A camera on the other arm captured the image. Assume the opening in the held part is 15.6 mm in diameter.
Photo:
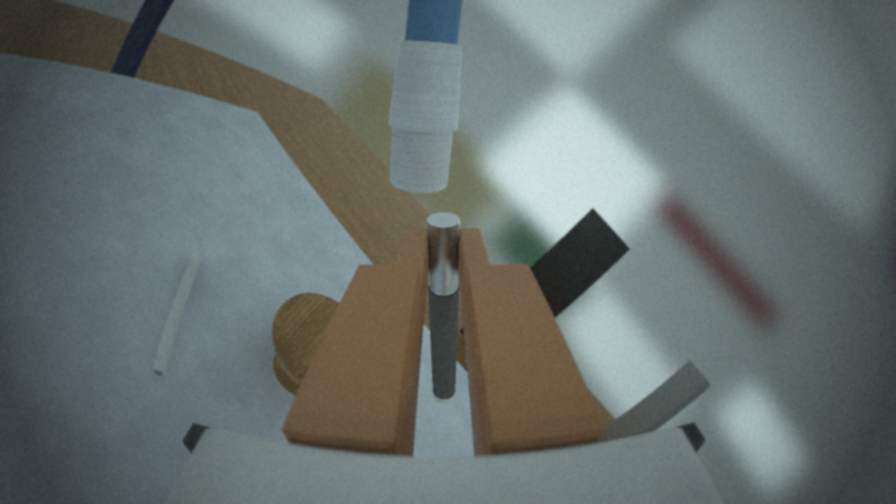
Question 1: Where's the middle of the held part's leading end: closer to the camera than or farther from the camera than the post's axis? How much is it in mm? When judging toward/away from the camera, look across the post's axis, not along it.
1 mm closer

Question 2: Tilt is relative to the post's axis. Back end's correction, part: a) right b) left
b

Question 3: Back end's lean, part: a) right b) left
a

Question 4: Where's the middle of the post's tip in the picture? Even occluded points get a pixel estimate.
[443, 219]

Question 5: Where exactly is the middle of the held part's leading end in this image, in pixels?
[418, 182]

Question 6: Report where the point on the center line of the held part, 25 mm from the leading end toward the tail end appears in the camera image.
[423, 123]

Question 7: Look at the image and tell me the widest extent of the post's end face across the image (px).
33

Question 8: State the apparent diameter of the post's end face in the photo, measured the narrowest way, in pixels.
15

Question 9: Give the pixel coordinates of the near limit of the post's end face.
[444, 227]

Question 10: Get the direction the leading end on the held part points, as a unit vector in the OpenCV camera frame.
[-0.10, 0.83, 0.54]

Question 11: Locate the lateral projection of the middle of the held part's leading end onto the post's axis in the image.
[443, 181]

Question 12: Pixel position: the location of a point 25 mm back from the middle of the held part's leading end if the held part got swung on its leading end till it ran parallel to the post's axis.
[417, 123]

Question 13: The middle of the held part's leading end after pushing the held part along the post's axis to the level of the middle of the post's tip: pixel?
[420, 220]
